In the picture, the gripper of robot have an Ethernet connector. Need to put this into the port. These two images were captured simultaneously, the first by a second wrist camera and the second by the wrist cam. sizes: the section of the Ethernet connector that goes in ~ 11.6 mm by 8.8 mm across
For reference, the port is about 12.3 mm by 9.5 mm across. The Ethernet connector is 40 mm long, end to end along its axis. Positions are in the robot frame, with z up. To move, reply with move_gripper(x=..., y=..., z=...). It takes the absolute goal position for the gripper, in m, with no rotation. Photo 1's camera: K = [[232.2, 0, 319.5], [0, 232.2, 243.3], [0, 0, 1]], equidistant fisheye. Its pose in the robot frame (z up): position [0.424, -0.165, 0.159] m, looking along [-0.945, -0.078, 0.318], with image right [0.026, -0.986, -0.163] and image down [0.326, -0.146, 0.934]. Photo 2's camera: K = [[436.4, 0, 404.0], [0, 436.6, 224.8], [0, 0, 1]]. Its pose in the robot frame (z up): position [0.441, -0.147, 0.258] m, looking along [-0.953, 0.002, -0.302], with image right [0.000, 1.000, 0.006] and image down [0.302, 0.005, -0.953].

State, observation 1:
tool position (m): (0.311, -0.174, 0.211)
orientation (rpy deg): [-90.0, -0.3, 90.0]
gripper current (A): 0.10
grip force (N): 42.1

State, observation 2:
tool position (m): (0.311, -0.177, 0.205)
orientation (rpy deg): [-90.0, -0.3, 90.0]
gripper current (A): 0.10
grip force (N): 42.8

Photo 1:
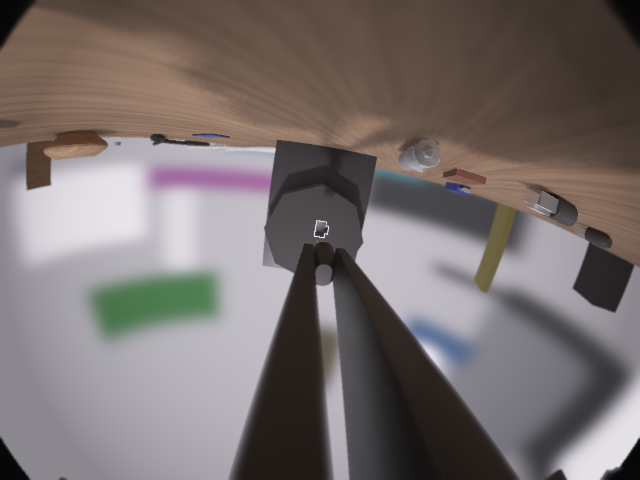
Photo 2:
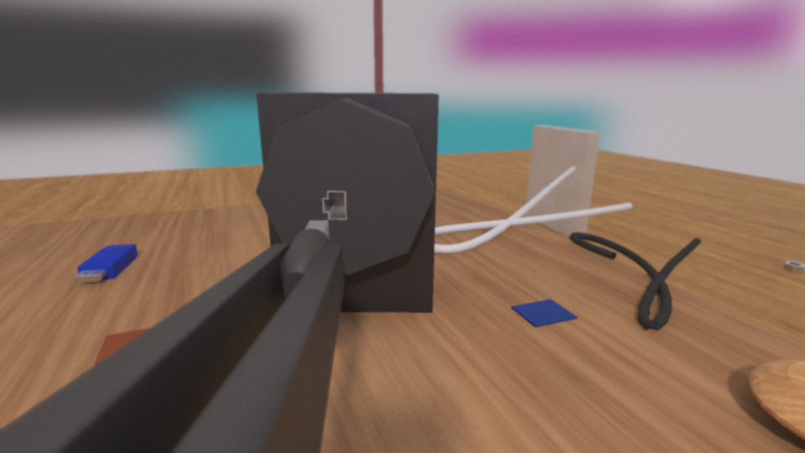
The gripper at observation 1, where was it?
(0.311, -0.174, 0.211)
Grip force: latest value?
42.8 N
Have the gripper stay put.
move_gripper(x=0.311, y=-0.177, z=0.205)
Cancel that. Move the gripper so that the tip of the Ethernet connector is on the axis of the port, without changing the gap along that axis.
move_gripper(x=0.311, y=-0.177, z=0.205)
